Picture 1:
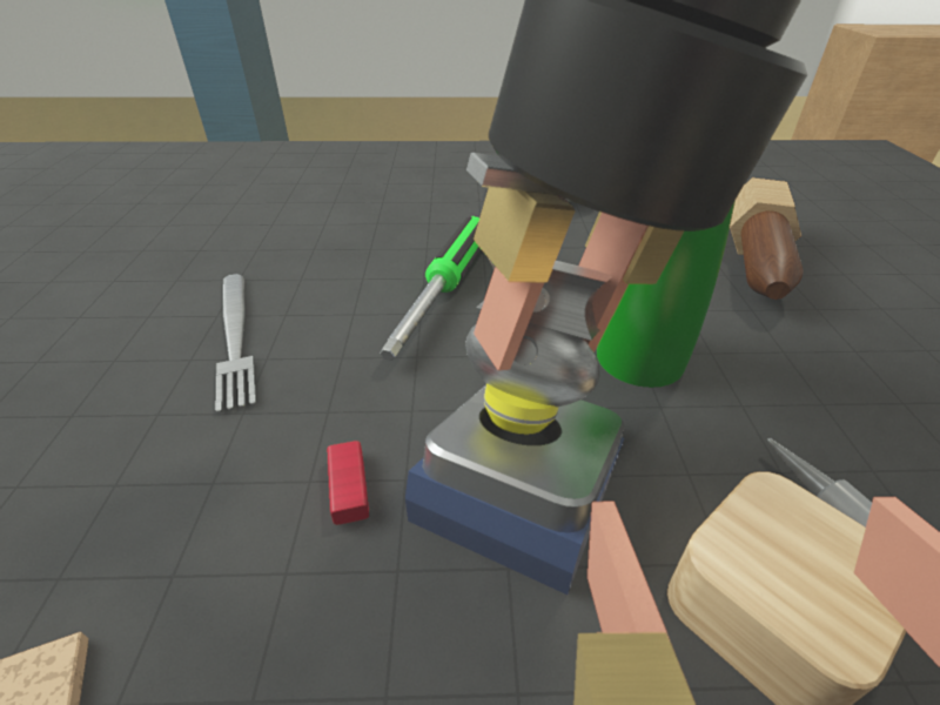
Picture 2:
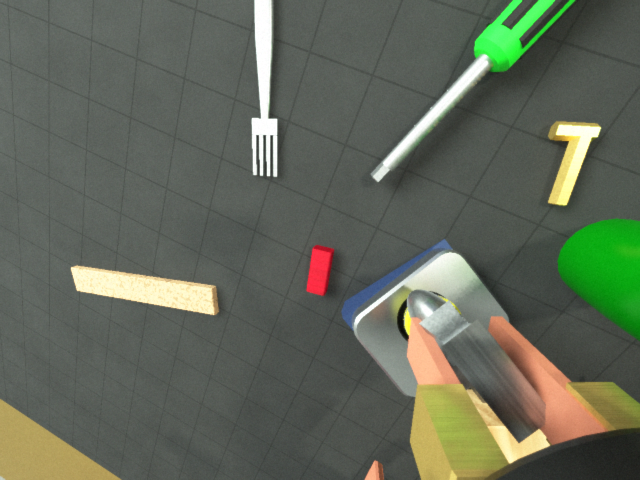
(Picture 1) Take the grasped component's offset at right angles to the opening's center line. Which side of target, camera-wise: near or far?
Far.
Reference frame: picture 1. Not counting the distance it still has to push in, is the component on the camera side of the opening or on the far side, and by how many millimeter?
On the far side, 1.6 mm.
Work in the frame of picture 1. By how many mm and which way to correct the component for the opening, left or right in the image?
1.4 mm right
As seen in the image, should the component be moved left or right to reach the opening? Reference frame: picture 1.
Right
